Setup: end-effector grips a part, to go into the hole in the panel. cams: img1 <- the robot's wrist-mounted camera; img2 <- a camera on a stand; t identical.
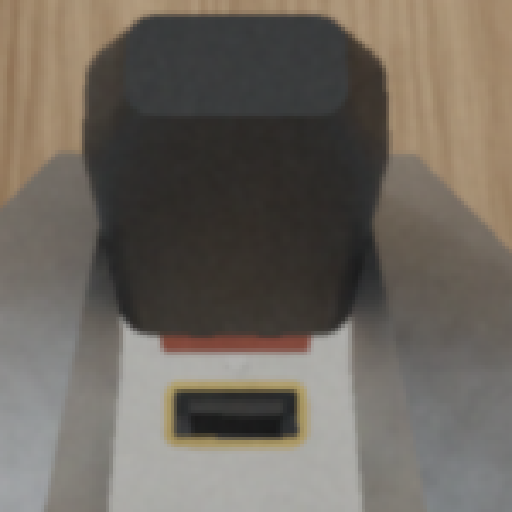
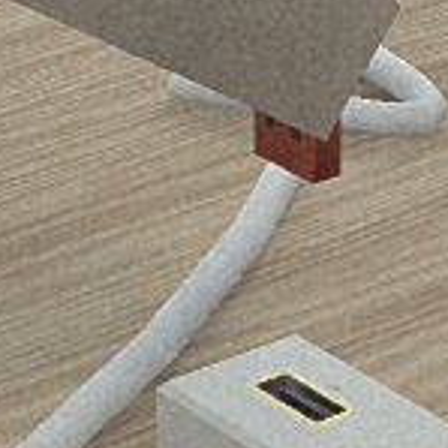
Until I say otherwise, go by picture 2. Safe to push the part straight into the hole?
Yes. It's lined up and straight, so slide it straight in.
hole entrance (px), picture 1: (236, 414)
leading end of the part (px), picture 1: (235, 327)
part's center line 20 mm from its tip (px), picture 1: (235, 246)
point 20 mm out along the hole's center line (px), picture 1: (236, 364)
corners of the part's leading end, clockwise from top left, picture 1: (162, 300), (309, 301), (310, 353), (161, 353)
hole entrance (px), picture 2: (300, 397)
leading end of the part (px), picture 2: (297, 165)
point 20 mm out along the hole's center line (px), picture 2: (299, 254)
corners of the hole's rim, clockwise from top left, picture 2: (253, 385), (286, 373), (349, 410), (315, 423)
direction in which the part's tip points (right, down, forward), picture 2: [0.02, 0.92, 0.39]
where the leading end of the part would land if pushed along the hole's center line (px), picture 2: (300, 397)
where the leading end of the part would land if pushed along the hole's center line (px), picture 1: (235, 414)
